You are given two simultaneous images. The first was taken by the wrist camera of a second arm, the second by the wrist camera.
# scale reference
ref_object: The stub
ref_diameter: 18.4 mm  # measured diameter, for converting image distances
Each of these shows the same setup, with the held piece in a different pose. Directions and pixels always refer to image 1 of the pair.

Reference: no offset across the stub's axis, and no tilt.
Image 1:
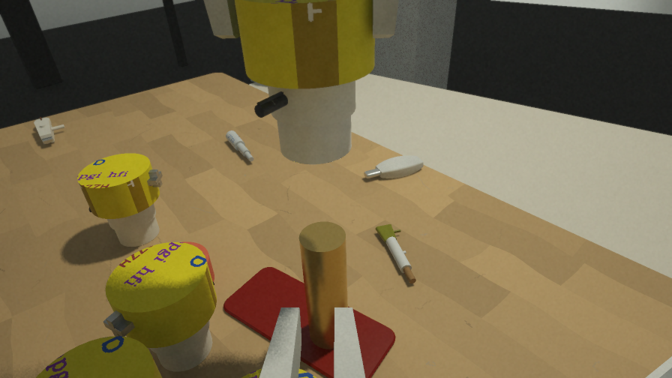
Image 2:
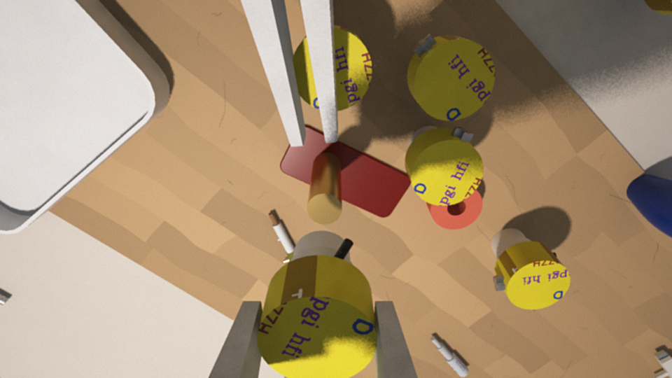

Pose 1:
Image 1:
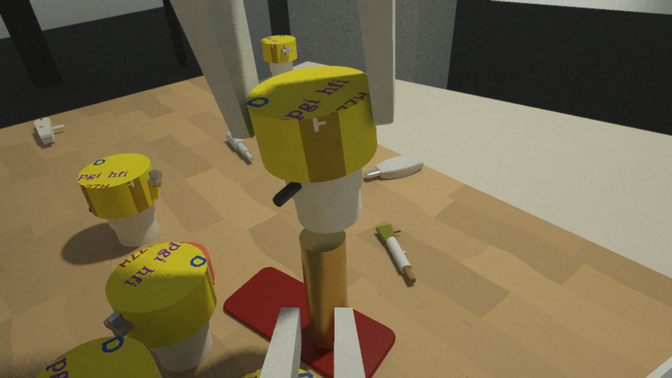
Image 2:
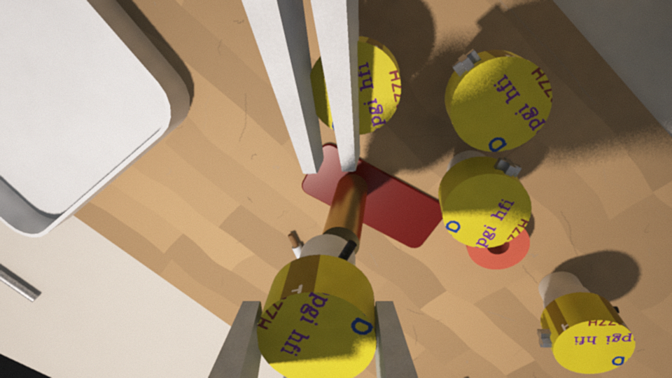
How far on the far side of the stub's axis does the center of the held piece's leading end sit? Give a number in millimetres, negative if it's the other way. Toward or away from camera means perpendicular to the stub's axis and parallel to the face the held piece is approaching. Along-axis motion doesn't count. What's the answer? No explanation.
-1.4
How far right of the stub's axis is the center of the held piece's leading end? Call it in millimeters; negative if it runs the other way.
3.4
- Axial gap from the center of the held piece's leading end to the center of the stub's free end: 12.6 mm

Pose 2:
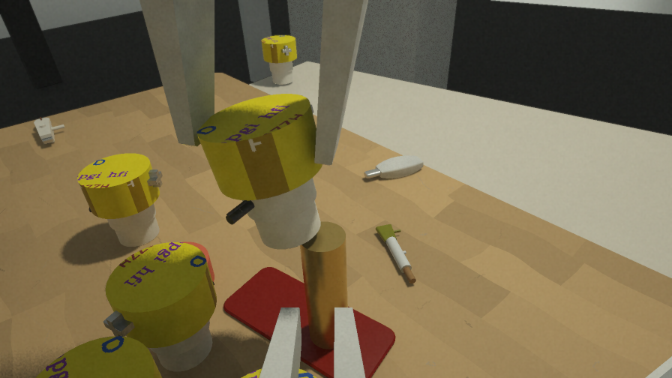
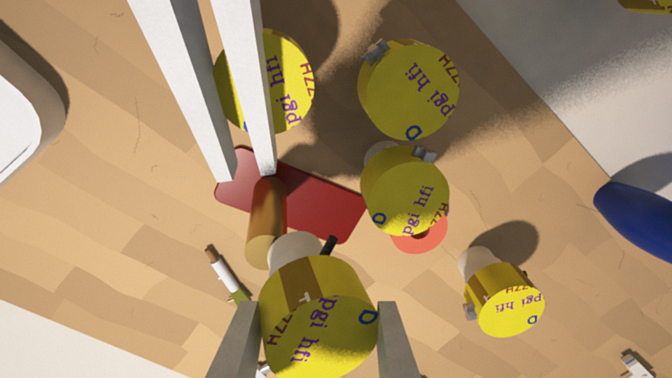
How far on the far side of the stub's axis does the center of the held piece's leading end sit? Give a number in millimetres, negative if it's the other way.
3.5
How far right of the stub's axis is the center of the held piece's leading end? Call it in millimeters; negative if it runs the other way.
-11.9
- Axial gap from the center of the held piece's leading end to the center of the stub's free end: 2.1 mm

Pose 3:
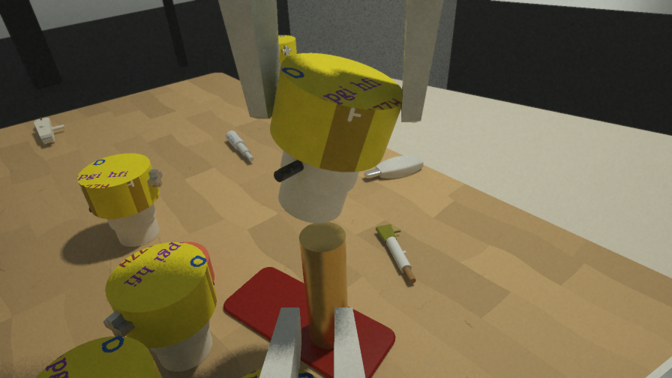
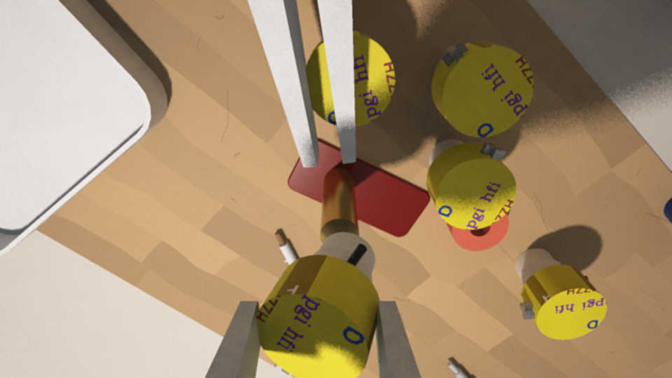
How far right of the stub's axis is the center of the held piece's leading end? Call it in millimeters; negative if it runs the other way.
-3.5
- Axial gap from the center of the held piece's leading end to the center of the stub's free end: 16.8 mm

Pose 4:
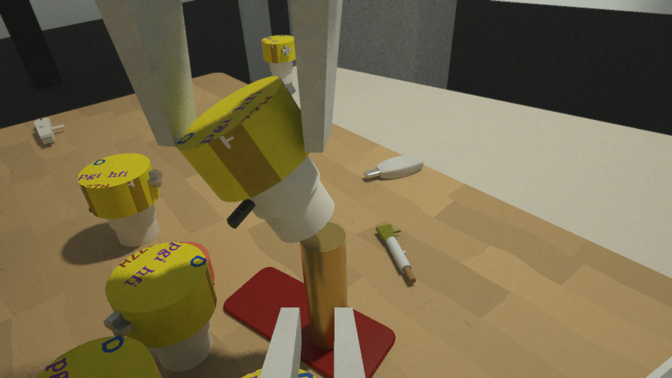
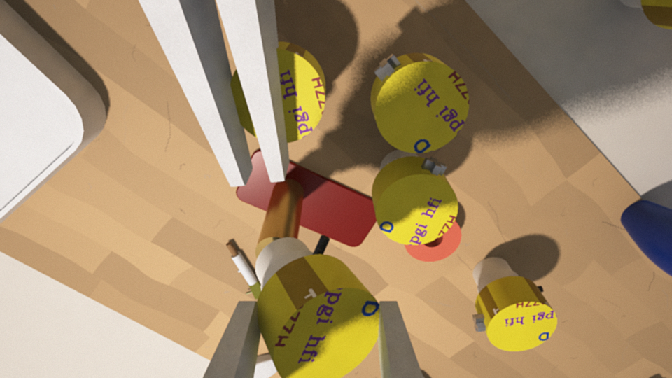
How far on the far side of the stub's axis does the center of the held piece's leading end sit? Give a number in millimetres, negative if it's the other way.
-2.6
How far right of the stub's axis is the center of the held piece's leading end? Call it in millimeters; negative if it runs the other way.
-5.6
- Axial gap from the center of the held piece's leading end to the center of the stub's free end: 11.2 mm

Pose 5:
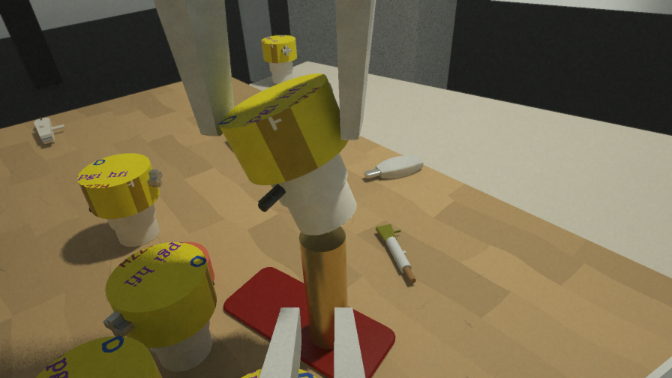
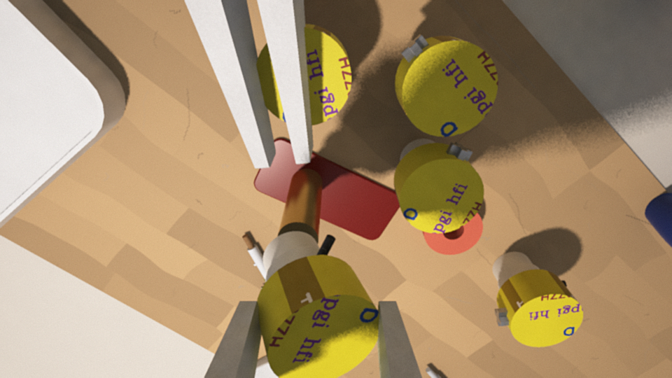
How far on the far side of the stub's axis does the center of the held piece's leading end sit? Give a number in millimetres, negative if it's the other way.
1.0
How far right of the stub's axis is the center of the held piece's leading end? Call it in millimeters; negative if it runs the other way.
2.4
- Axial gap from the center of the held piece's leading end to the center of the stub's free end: 9.4 mm
